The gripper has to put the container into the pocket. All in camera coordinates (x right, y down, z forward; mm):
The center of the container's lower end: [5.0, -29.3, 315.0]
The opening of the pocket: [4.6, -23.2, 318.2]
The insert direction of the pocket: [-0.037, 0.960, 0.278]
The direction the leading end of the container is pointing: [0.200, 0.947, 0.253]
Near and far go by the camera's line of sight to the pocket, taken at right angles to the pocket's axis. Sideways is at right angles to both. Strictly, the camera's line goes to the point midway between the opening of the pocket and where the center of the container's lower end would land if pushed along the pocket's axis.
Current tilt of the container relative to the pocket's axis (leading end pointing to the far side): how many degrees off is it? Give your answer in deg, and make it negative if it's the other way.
-1
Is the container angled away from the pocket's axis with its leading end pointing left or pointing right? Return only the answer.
right
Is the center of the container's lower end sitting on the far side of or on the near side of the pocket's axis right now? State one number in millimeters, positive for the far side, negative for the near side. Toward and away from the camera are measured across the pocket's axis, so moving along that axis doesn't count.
-1.3
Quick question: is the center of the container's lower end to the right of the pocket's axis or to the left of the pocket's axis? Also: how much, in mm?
right, 0.2 mm
